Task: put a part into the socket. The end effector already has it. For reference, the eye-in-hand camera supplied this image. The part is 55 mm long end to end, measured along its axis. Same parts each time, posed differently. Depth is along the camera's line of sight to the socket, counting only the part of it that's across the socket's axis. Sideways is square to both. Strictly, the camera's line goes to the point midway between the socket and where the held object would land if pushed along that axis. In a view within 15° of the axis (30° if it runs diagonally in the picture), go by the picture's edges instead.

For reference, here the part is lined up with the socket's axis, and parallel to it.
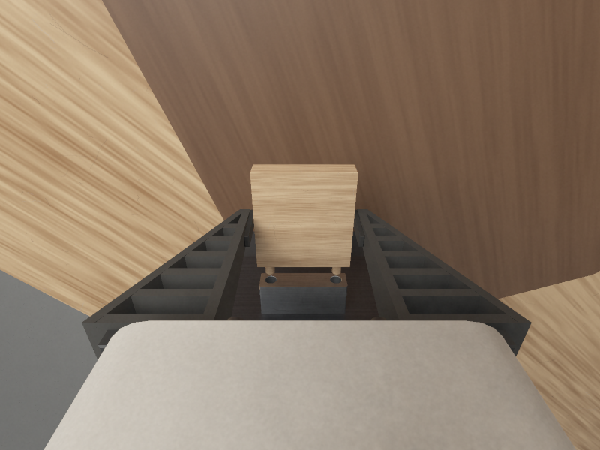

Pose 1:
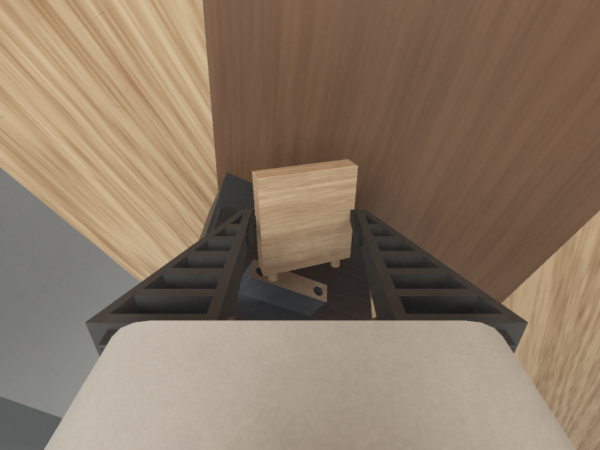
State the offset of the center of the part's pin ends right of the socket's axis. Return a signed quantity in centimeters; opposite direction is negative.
0.24
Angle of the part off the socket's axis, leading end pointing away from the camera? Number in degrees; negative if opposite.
-2
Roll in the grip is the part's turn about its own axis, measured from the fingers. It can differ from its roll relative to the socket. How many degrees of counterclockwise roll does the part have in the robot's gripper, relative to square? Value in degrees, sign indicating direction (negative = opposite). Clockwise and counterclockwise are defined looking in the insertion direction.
20
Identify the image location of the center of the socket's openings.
[290, 281]

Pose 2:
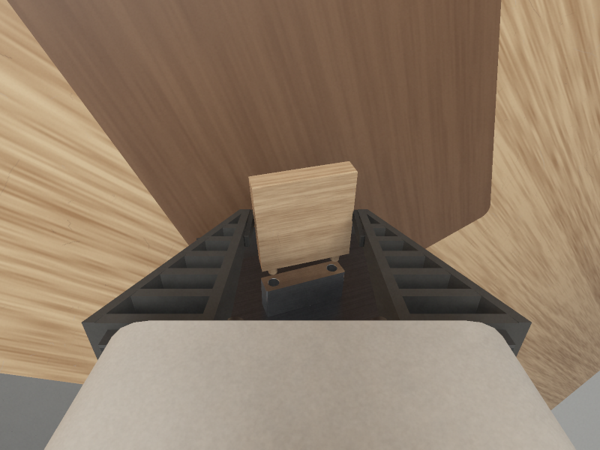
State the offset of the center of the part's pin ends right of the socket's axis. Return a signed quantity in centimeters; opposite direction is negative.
0.02
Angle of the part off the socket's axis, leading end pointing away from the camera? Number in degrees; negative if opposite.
7
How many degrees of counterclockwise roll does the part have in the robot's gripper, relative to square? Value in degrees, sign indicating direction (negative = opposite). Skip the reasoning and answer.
15
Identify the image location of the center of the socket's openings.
[303, 274]

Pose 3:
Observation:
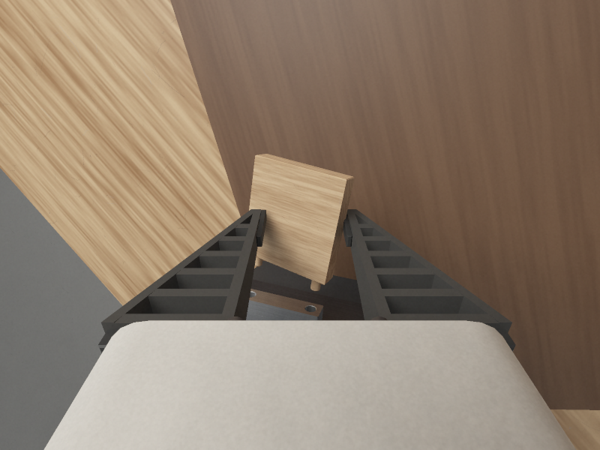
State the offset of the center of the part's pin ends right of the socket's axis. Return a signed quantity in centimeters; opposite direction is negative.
0.20
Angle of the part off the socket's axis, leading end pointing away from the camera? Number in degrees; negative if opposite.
2
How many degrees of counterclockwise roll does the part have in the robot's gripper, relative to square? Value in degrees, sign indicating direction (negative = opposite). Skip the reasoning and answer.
-29
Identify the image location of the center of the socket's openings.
[279, 301]

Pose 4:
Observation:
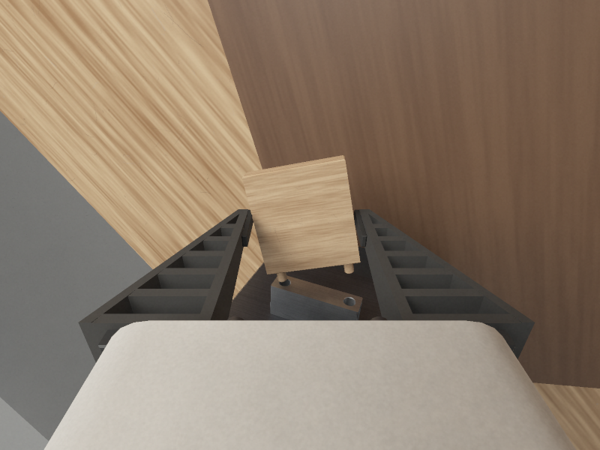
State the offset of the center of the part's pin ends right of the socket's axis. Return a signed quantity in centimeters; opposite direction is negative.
-0.10
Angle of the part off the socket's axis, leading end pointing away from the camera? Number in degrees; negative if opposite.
-7
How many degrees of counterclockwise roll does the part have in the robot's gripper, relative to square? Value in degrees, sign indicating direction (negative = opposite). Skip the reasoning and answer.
-5
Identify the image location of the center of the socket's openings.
[316, 291]

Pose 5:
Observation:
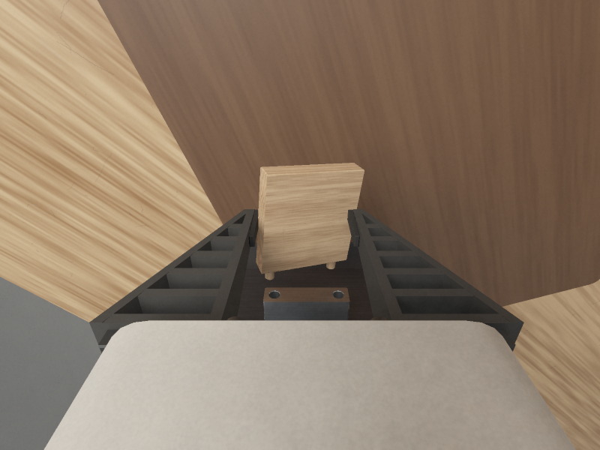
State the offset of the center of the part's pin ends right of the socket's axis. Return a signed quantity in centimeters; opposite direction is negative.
-0.27
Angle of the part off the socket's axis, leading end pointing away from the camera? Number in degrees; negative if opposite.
0
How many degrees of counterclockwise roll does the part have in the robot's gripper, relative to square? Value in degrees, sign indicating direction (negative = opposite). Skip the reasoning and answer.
22
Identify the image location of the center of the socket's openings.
[306, 294]

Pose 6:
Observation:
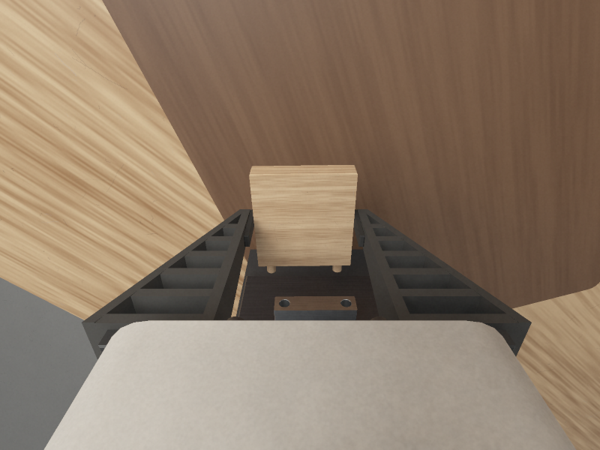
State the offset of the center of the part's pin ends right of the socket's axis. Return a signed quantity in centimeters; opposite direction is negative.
-0.59
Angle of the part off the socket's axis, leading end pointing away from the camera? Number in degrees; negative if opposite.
3
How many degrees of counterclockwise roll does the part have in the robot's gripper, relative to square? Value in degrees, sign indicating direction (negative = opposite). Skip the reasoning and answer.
0
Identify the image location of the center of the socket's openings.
[315, 303]

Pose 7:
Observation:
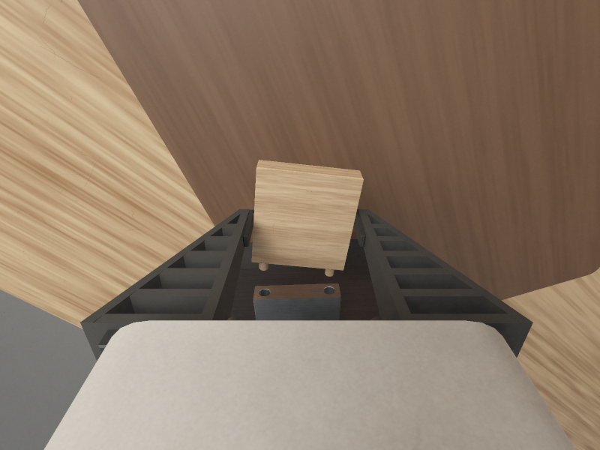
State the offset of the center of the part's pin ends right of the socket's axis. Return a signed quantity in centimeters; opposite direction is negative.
0.02
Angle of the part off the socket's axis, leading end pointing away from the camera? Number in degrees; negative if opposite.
2
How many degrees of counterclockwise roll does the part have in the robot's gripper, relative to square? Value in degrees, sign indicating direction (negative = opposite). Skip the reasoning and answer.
0
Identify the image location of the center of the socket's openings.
[296, 291]
